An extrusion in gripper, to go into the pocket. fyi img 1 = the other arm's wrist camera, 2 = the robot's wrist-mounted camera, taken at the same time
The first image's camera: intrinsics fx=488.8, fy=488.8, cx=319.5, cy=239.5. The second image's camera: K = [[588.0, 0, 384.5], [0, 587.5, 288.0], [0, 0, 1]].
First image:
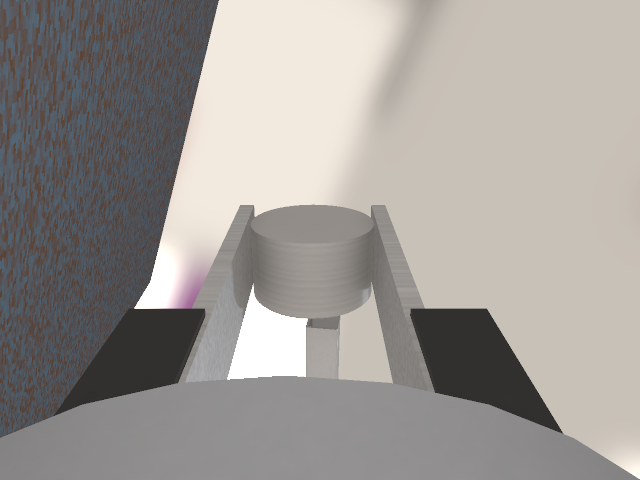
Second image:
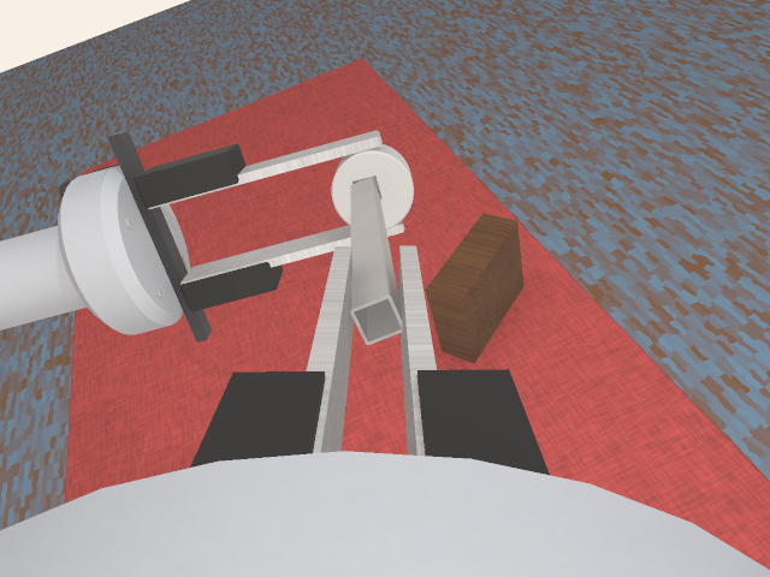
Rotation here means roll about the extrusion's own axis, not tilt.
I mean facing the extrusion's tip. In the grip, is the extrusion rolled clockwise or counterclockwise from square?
clockwise
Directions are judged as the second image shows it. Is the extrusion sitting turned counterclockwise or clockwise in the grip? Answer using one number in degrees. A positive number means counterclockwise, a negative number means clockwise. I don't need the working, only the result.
22
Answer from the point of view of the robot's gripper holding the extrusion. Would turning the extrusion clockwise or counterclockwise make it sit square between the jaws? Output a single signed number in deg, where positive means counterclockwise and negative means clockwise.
-22
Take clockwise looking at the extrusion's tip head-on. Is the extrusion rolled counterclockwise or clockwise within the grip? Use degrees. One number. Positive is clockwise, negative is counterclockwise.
22
